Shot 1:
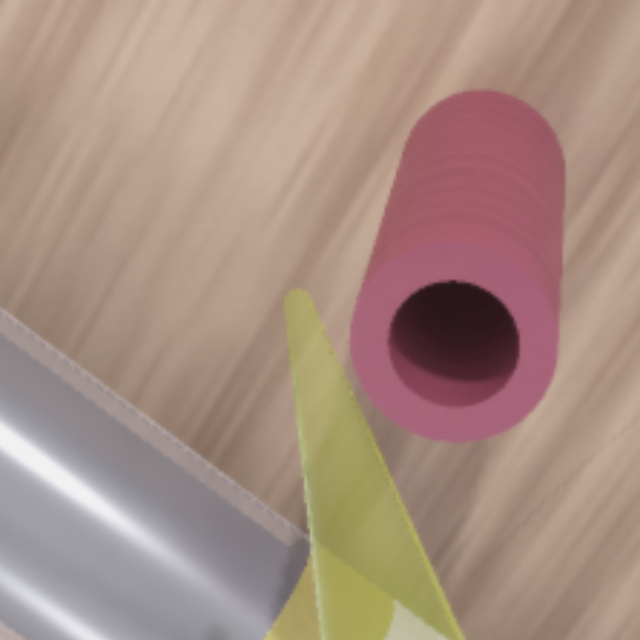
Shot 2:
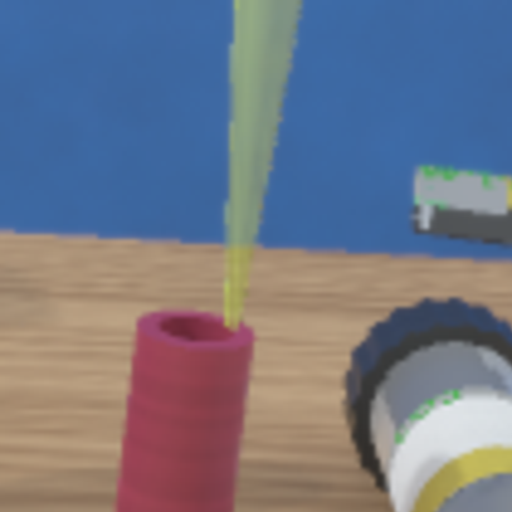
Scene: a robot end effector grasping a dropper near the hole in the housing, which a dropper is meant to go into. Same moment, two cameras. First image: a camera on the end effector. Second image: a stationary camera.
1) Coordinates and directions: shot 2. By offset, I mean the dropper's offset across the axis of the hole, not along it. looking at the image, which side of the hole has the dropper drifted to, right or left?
right

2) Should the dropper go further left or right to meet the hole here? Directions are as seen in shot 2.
left

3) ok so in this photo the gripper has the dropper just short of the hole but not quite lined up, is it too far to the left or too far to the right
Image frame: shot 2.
too far to the right

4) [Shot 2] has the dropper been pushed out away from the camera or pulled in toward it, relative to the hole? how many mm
pulled in toward the camera, 10.4 mm

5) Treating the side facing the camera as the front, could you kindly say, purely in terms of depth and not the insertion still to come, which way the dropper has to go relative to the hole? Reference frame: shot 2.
Toward the back

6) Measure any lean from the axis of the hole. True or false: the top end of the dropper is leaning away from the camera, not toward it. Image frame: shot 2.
True
